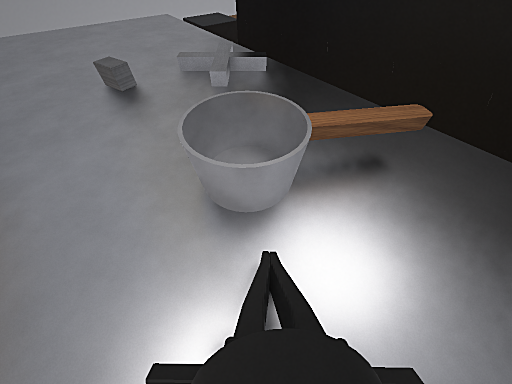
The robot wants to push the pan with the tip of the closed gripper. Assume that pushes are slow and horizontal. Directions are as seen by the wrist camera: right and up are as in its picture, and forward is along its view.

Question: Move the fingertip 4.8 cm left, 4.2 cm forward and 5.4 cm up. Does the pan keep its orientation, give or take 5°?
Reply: No
